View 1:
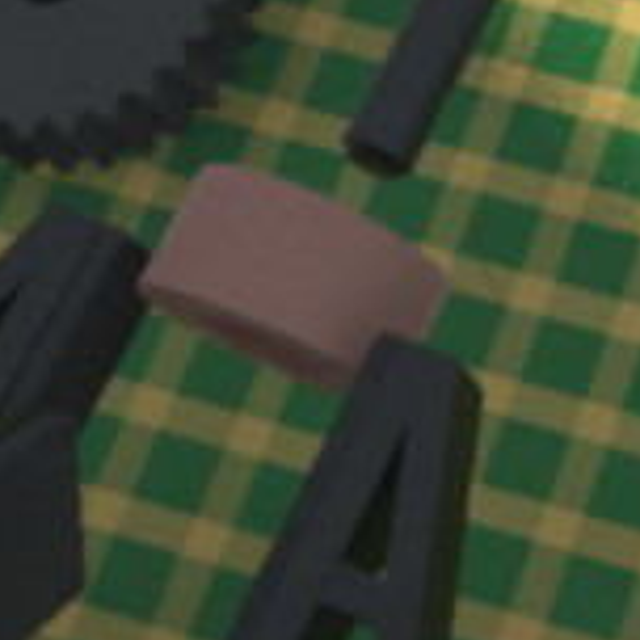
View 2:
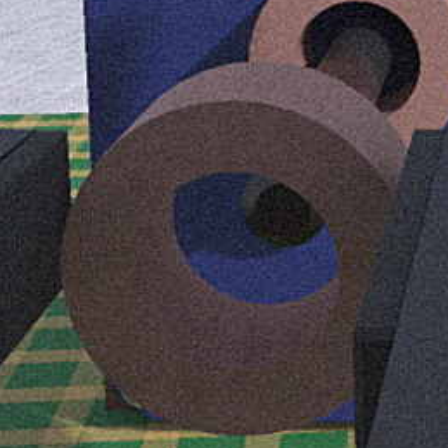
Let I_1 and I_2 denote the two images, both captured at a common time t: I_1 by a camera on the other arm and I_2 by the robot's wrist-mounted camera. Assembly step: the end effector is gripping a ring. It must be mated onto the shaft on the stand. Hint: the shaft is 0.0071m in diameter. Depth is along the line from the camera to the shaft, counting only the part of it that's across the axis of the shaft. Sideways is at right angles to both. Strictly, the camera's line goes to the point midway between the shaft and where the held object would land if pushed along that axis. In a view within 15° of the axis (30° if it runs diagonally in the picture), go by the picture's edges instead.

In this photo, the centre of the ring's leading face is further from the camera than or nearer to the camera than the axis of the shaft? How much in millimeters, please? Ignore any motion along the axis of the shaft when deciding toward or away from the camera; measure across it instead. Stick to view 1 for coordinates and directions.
nearer, 1.8 mm
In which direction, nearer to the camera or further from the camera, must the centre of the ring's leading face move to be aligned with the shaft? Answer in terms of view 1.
further
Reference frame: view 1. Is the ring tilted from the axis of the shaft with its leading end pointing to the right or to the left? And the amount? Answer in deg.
0 degrees
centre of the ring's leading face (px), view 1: x=328, y=228
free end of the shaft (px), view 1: x=370, y=168
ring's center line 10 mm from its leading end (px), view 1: x=276, y=327
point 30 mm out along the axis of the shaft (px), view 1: x=215, y=465
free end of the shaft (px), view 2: x=282, y=210
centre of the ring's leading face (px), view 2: x=266, y=215
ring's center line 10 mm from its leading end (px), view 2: x=241, y=261
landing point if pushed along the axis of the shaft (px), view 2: x=281, y=186
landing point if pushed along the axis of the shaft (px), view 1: x=364, y=159
